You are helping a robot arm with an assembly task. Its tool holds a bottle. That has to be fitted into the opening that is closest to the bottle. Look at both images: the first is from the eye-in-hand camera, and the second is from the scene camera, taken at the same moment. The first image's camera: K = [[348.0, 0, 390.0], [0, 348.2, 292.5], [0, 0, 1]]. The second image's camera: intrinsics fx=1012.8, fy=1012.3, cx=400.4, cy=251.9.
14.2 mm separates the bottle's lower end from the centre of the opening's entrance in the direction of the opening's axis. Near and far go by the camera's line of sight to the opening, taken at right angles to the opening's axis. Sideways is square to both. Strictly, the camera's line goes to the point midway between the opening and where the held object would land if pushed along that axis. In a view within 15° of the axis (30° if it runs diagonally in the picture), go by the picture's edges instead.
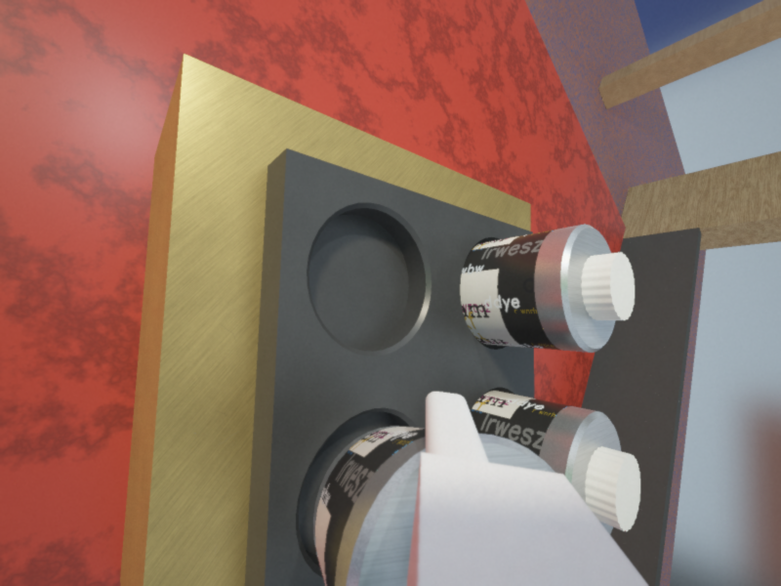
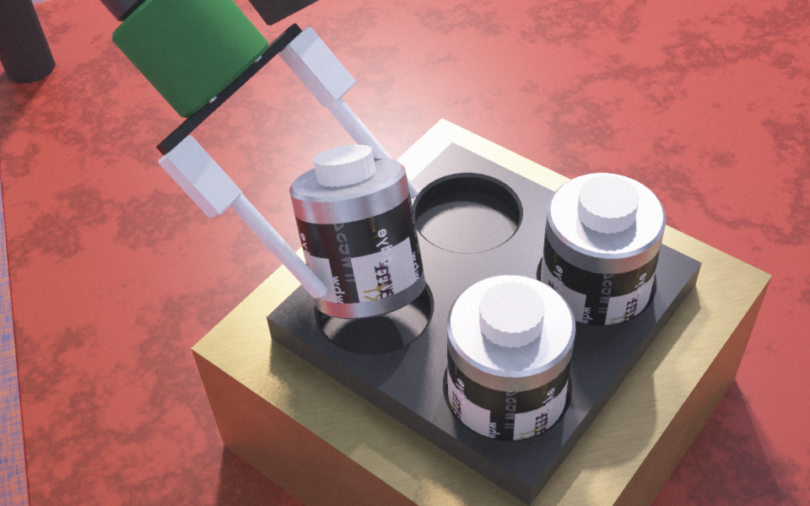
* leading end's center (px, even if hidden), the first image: (393, 510)
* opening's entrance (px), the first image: (371, 490)
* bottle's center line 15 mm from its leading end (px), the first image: (405, 520)
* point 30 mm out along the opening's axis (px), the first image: (419, 522)
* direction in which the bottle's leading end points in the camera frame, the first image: [-0.29, 0.32, 0.90]
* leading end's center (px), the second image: (370, 293)
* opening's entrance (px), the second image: (374, 305)
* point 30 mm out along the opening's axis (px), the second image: (370, 272)
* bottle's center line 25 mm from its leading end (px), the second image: (362, 253)
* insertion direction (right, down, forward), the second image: [0.04, 0.66, 0.75]
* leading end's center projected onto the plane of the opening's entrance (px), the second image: (372, 309)
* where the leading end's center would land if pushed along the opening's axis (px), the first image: (372, 496)
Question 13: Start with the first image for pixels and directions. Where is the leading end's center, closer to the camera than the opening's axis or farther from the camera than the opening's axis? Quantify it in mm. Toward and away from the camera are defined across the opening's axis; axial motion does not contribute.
2.2 mm farther
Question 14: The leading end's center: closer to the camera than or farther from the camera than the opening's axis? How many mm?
2.2 mm farther
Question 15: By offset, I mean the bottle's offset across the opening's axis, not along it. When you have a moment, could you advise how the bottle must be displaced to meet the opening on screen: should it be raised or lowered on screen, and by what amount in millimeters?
Raised, 1.6 mm
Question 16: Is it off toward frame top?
No
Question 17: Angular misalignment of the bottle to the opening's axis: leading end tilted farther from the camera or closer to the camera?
farther
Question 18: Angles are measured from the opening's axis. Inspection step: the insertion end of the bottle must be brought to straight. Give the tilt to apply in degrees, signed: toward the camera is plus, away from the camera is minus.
26°
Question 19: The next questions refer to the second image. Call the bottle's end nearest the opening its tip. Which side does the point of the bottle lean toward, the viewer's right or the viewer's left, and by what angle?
The viewer's right, 5°
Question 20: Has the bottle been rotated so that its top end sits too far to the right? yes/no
no
